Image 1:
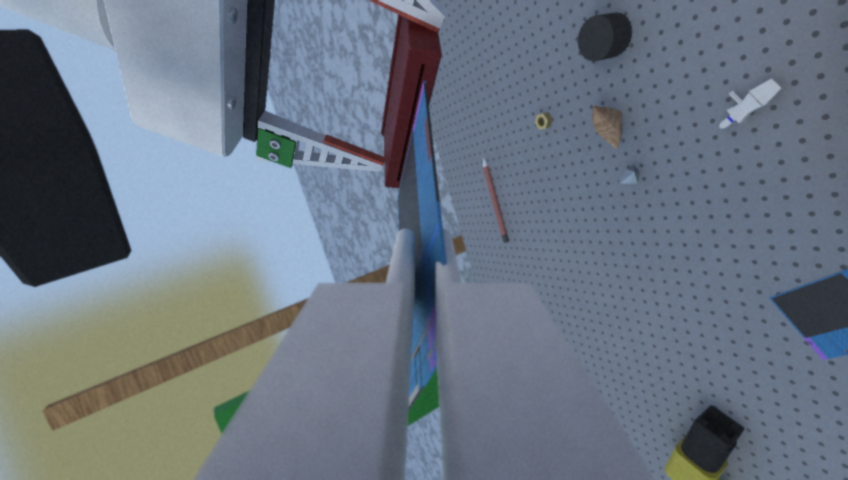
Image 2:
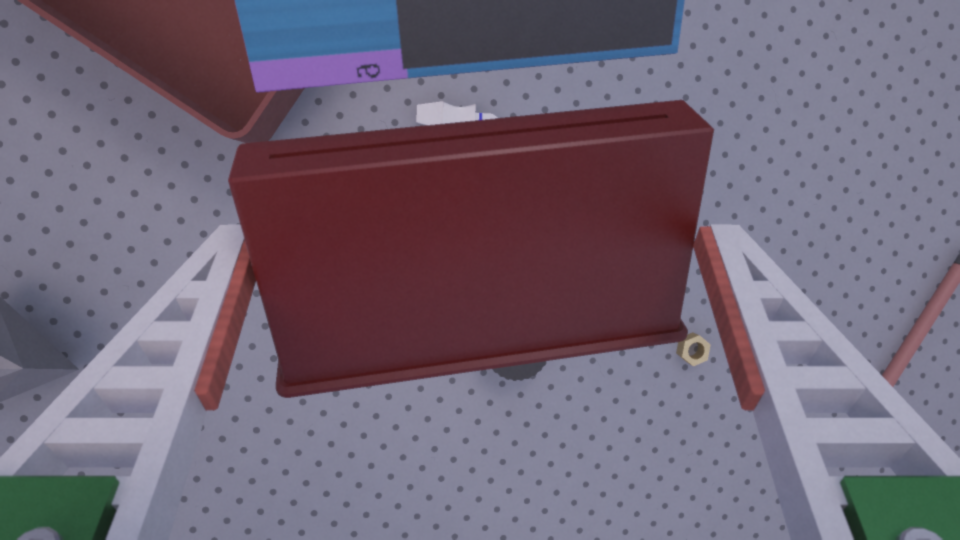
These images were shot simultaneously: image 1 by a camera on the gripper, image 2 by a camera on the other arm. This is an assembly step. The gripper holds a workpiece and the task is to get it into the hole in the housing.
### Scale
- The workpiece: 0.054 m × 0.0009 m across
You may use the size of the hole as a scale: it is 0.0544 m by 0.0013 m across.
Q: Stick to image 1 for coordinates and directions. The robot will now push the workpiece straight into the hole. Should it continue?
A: Yes. It's lined up and straight, so guide it straight in.

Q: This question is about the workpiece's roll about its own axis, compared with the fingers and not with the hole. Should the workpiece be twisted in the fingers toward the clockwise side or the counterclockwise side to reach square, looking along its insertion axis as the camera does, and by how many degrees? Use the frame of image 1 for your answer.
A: the counterclockwise side, 11.6 degrees

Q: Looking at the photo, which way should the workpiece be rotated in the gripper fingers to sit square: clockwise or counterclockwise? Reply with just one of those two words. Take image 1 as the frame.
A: counterclockwise

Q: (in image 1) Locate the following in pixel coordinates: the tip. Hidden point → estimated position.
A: (409, 146)

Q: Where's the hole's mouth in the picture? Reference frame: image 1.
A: (408, 130)

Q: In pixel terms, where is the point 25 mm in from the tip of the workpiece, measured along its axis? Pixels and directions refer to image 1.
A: (413, 197)

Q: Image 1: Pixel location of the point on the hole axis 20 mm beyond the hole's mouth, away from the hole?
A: (411, 167)

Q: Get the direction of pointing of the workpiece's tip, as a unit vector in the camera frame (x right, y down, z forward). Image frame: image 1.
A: [-0.06, -0.80, 0.59]

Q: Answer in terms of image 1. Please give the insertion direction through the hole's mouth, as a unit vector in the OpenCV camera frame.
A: [-0.06, -0.80, 0.59]

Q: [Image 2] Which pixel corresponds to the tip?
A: (473, 71)

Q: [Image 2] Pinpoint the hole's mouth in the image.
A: (475, 135)

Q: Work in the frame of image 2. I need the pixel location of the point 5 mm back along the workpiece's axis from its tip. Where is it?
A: (472, 32)

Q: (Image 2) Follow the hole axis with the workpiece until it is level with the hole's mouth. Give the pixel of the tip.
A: (476, 135)

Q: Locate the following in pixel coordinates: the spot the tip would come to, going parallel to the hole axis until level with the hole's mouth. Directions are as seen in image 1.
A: (408, 131)
